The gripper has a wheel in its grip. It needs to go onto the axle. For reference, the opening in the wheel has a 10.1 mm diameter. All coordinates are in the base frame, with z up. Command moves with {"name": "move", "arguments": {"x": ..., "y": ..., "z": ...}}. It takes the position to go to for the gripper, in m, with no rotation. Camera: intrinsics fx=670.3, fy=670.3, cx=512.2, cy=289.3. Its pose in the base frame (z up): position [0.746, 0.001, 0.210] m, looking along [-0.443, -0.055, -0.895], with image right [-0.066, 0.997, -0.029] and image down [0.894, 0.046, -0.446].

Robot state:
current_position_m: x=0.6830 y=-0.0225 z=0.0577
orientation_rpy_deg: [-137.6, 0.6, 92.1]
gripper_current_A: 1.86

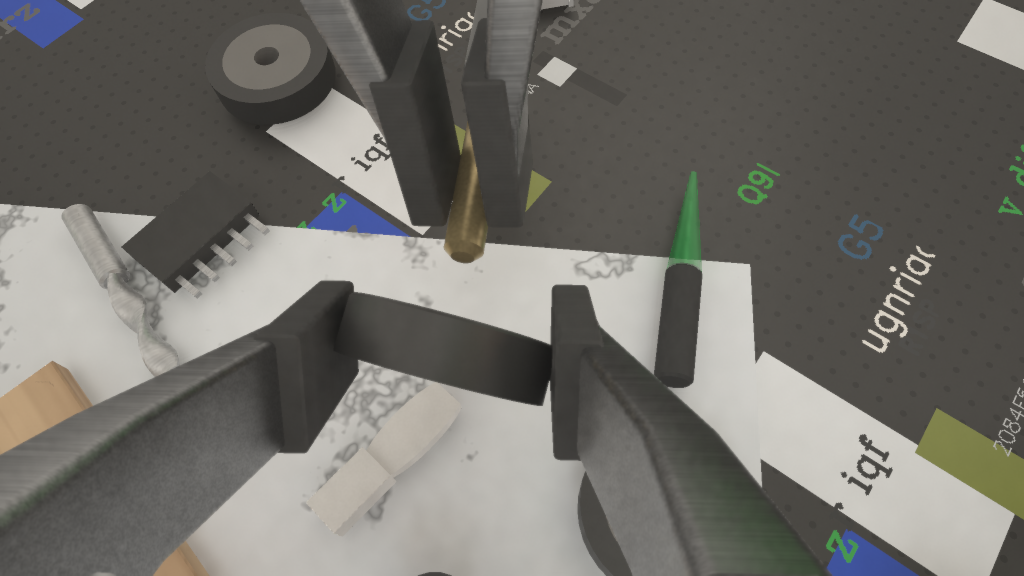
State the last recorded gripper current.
1.86 A
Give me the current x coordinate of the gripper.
0.6830
